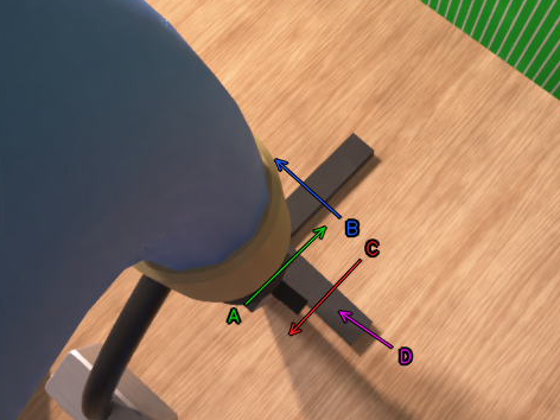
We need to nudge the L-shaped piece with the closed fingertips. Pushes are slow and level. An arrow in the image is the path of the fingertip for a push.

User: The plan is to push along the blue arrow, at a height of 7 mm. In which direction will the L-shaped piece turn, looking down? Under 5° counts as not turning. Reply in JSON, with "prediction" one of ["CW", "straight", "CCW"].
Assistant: {"prediction": "CCW"}
